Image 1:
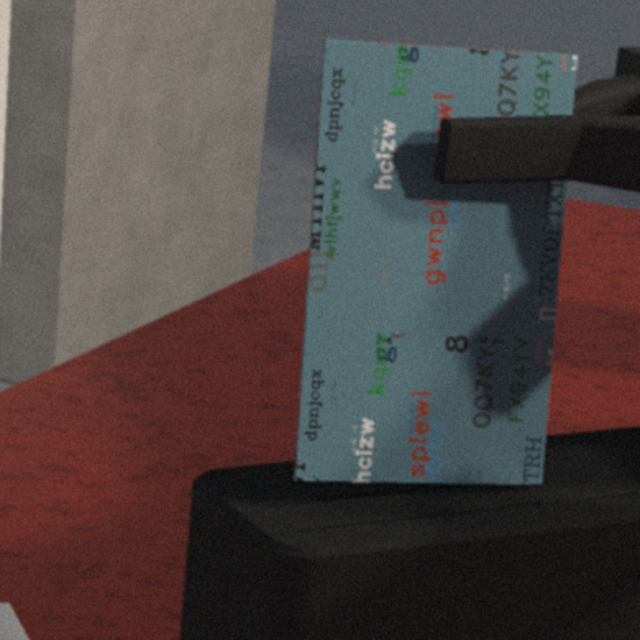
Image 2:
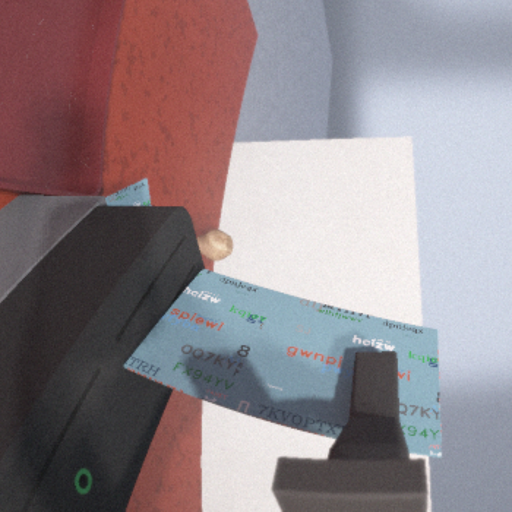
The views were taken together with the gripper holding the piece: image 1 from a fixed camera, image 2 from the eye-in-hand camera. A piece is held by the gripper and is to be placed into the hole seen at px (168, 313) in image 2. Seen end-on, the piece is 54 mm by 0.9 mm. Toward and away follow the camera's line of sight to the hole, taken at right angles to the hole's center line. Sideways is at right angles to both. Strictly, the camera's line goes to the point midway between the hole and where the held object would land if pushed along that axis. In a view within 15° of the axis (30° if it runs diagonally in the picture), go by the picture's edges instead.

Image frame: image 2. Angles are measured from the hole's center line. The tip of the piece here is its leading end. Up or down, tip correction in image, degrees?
Down 14°

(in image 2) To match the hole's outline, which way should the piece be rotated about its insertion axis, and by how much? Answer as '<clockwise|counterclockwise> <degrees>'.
counterclockwise 5

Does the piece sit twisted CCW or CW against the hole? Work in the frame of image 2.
It sits twisted 5° CW.

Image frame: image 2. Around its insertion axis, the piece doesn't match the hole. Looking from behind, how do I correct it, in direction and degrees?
Counter-clockwise by 5°

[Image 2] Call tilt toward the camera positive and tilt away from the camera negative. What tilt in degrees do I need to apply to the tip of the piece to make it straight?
-6°

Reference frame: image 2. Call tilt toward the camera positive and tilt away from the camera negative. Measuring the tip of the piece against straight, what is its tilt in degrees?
+6°

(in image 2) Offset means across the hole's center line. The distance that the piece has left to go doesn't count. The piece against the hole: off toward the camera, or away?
toward the camera
